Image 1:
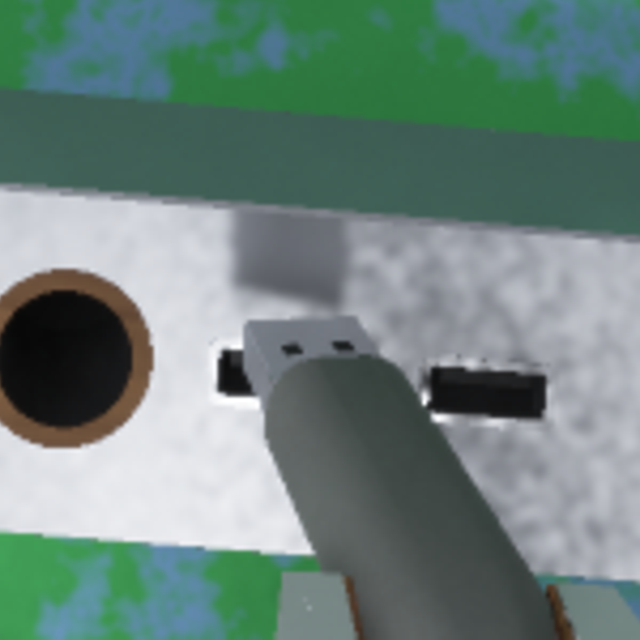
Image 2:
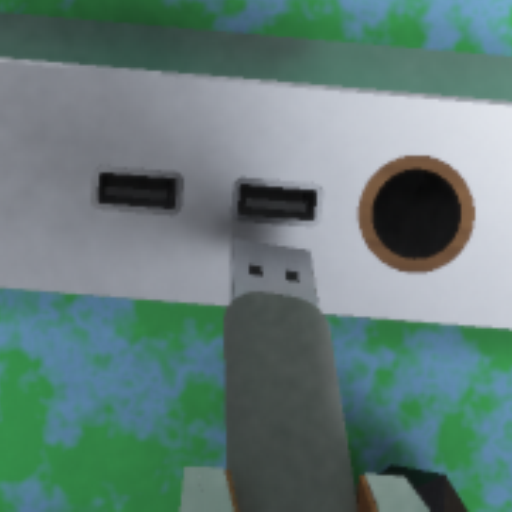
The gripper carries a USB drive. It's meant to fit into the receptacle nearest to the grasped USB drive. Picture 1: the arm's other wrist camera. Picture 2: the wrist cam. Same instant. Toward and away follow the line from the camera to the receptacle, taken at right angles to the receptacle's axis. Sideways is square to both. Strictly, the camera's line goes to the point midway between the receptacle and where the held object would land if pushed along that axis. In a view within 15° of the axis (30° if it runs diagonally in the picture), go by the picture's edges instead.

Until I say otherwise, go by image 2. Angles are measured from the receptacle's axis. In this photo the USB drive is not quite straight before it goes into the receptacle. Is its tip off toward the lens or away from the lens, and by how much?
Toward the lens, 5°

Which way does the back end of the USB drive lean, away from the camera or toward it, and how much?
Away from the camera, 5 degrees.

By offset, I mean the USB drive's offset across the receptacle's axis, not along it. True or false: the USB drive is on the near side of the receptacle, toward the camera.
False

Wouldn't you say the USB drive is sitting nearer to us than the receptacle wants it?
No

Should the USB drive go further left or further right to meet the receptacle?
right

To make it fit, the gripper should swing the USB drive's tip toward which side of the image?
Left

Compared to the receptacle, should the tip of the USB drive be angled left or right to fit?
Left.

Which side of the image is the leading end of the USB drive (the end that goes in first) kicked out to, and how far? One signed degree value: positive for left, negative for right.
-11°
